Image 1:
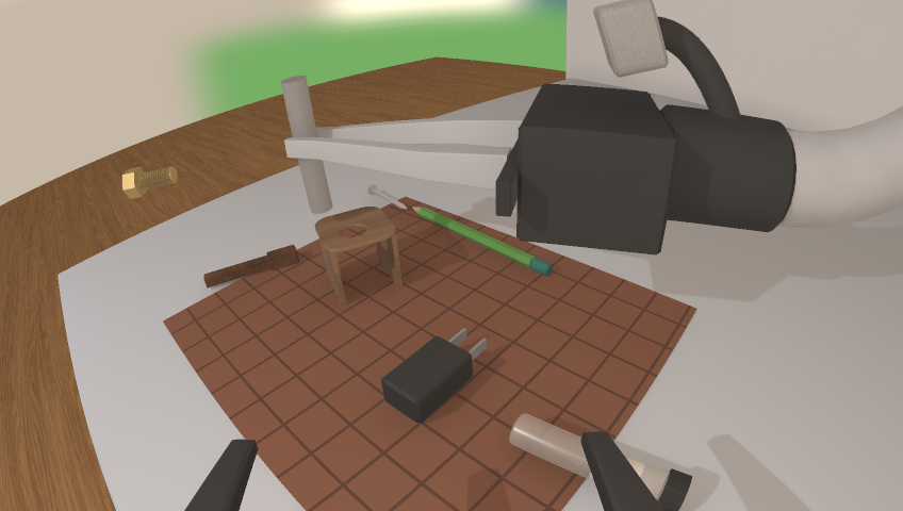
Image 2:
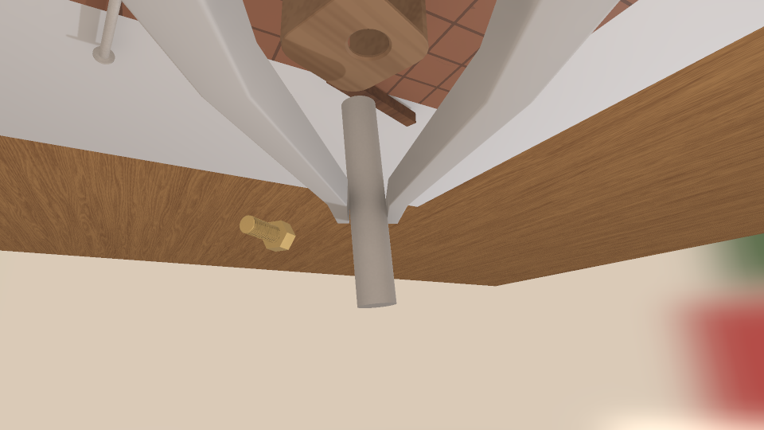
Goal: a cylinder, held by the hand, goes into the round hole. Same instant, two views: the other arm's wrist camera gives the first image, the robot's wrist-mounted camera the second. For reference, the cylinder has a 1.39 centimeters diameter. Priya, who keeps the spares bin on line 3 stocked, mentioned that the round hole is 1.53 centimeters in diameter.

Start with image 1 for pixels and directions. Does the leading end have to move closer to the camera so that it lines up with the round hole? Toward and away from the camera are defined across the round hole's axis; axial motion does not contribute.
yes

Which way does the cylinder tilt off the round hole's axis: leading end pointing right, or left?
right

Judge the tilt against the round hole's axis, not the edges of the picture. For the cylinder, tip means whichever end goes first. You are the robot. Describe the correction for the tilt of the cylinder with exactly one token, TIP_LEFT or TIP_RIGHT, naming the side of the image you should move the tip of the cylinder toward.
TIP_LEFT

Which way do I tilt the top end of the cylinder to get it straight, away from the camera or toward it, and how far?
Away from the camera, 4 degrees
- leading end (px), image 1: (321, 208)
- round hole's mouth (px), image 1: (353, 230)
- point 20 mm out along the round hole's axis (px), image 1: (348, 199)
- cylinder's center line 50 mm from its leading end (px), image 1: (304, 131)
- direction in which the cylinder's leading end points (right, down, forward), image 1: [0.07, 0.80, 0.59]
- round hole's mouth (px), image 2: (368, 45)
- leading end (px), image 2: (358, 105)
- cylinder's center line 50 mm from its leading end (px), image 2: (369, 222)
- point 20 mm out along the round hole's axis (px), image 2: (369, 92)
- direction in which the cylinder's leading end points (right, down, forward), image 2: [-0.10, -0.95, 0.30]
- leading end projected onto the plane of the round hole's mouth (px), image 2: (358, 82)
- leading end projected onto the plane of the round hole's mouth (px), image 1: (324, 224)

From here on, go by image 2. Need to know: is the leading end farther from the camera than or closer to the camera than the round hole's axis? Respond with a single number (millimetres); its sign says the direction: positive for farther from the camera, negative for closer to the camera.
22.2

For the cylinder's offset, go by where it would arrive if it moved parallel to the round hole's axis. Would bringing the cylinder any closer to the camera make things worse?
No
